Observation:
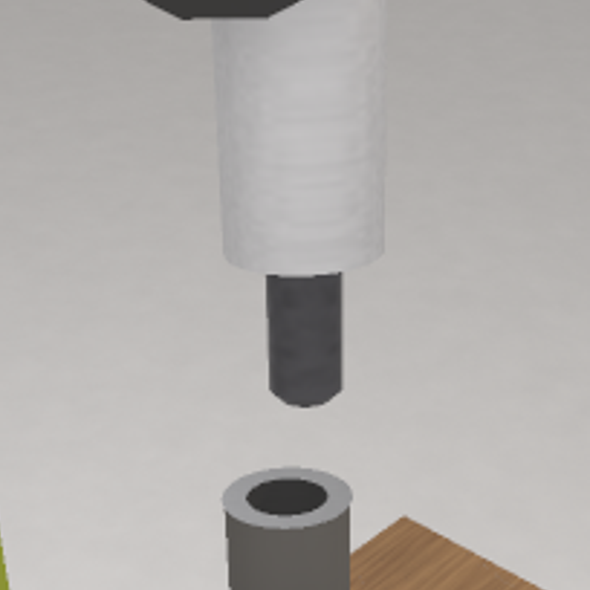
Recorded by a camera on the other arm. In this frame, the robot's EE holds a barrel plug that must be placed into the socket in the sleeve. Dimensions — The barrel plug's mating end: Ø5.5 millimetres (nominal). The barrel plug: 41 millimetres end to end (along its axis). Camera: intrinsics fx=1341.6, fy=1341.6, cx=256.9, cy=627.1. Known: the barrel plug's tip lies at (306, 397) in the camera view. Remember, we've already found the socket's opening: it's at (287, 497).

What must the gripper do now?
Shift the barrel plug 1.6 mm left and 3.2 mm to the near side. Then slide it straight in.
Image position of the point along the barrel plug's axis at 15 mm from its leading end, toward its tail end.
(302, 192)
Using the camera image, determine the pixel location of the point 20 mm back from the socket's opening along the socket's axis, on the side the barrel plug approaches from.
(278, 231)
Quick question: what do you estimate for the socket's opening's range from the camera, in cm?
10.2 cm
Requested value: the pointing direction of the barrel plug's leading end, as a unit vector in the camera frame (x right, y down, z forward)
[0.04, 0.84, 0.54]
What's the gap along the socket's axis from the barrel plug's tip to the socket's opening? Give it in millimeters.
6.7 mm
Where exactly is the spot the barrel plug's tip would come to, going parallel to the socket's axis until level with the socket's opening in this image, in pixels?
(308, 477)
